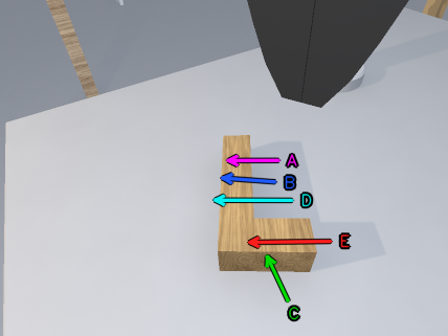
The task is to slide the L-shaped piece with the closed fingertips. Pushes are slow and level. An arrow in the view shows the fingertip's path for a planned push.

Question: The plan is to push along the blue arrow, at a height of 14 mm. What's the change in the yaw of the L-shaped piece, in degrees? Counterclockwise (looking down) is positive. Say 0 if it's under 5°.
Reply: 33
